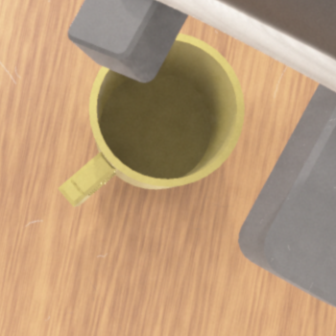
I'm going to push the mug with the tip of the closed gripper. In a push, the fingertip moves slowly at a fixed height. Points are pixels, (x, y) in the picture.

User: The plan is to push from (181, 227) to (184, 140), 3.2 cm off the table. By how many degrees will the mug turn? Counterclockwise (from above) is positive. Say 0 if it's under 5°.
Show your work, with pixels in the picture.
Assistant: In the picture, it goes mostly up.
The center of mass is at (150, 128).
The push's line passes right of the center of mass.
Pushing up, right of the center of mass, turns it counterclockwise.
Answer: 33
